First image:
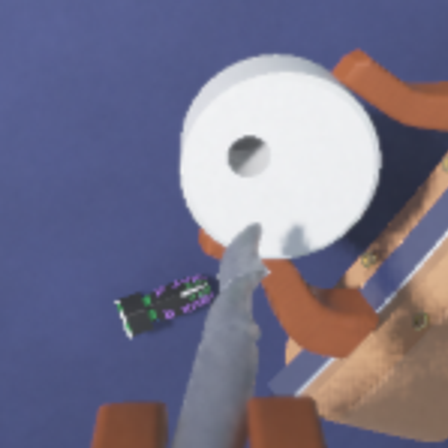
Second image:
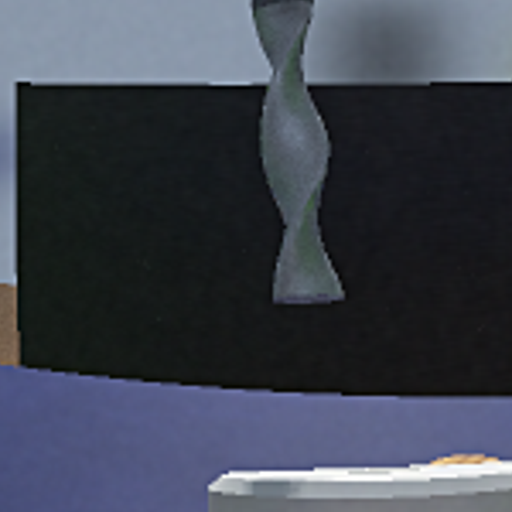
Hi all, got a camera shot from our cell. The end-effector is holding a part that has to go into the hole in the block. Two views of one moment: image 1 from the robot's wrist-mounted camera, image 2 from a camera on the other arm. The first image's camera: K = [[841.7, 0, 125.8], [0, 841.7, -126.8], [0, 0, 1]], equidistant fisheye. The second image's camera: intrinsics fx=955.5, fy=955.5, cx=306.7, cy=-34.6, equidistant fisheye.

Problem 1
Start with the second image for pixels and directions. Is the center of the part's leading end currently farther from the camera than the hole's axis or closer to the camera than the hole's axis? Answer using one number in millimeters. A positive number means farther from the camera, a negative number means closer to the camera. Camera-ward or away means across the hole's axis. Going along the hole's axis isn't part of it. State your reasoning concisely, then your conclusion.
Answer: The second image: leading end at [308, 298], hole at [387, 470]
The first image: leading end at [249, 241], hole at [248, 156]
Let g be the gap along the axis, d the offset away from the second image's camera, and s the offset to the right in the second image
s ≈ -8.3 mm
In the second image it looks 19.4 mm out along the axis: 1.0 g + 0.03 d = 19.4
In the first image it looks 14.8 mm out along the axis: 0.32 g - 0.71 d - 0.63 s = 14.8
Solving: g = 19.5 mm, d = -4.7 mm
Answer: -4.7
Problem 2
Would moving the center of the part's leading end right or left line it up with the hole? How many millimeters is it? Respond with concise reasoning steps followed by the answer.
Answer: Leading end at [308, 298], hole at [387, 470]
Gap along the axis ≈ 19.5 mm
Pushed straight in, it lands at [310, 473]
Its miss has a component of 76.8 px left
Scale that way ≈ 9.25 px/mm
Offset = 76.8 / 9.25 = 8.3 mm
Answer: Right, 8.3 mm
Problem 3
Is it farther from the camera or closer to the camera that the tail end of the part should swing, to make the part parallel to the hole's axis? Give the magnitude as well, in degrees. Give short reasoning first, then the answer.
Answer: If it were straight, the part would be seen about 98° from end-on
It's seen about 105° from end-on
Its tail end leans 105 - 98 = 7° farther from the camera, so its leading end points closer to the camera
Answer: Closer, 7°
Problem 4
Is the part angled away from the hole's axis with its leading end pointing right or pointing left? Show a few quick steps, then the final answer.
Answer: Leading end at [308, 298]
30 mm back along its center line: [287, 63]
If it were straight, that would be at [305, 50]
The difference has a component of 19.6 px left
At about 8.17 px/mm, that's 19.6 / 8.17 = 2.4 mm
Its tail end leans asin(2.4 / 30) = 5° that way, so its leading end points right
Answer: Right
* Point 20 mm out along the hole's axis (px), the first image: [257, 192]
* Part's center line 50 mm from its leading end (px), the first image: [218, 400]
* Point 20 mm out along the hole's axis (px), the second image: [382, 298]
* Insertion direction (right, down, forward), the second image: [0.01, 0.88, -0.48]
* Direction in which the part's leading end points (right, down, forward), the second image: [0.09, 0.82, -0.57]
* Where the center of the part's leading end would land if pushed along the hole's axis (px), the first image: [242, 201]
